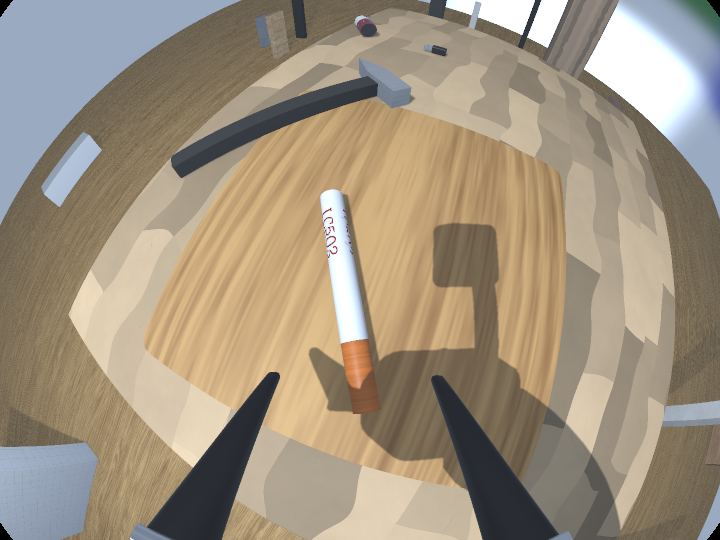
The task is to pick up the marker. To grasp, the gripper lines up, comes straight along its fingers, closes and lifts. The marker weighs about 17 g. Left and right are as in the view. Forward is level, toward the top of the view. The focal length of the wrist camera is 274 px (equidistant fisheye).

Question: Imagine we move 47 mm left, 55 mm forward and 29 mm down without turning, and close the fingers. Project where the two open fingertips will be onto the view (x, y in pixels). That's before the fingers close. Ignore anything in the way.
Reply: [228, 281] and [335, 285]

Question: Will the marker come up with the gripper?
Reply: No

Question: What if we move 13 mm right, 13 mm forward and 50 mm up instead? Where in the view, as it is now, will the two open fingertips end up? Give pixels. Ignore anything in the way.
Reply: [278, 336] and [509, 335]
